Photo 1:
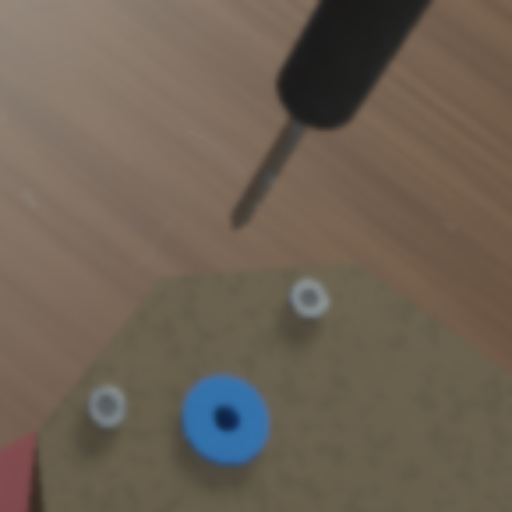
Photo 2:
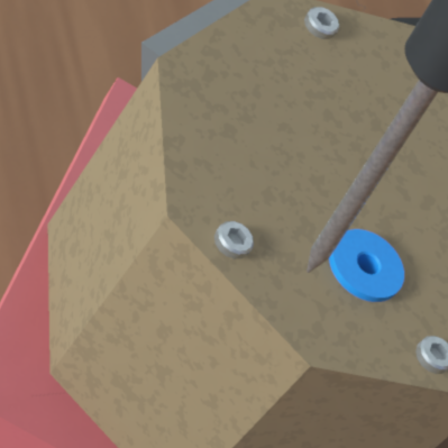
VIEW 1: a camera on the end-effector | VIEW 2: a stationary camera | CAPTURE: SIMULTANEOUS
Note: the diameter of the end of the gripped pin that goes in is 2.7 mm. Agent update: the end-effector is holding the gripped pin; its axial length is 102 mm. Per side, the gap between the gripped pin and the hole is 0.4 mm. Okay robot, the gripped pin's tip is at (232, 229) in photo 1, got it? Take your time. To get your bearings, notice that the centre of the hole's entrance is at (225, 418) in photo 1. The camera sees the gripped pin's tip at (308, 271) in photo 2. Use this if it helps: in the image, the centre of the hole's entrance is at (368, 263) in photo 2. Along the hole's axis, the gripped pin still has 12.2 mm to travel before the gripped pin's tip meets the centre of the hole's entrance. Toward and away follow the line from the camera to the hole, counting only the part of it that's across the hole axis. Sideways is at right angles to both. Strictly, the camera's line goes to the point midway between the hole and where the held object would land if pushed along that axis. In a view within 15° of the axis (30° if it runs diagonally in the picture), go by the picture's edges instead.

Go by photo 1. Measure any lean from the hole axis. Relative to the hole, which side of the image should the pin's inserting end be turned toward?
Right
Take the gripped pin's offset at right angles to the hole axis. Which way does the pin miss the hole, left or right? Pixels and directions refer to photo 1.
left
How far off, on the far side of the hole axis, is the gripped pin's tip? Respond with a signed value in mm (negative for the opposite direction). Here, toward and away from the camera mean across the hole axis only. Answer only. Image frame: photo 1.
20
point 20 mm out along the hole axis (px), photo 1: (247, 367)
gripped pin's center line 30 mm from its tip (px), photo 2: (405, 121)
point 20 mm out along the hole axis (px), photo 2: (439, 186)
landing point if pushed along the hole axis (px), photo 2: (267, 317)
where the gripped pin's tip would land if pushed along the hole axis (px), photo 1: (221, 264)
